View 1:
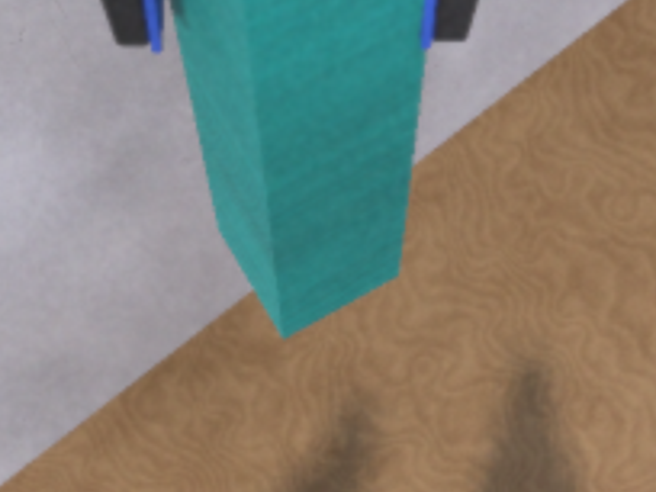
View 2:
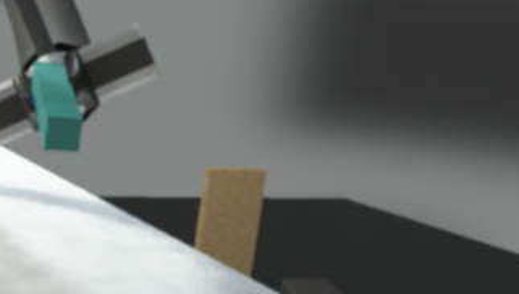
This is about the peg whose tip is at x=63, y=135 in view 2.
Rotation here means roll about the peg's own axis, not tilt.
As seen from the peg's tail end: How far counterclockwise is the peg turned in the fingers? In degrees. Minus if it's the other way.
29.1

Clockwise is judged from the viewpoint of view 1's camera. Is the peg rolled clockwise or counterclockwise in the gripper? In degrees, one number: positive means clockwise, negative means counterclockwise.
-29.1

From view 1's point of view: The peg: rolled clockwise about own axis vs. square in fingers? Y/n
no

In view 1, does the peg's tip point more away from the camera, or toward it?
away
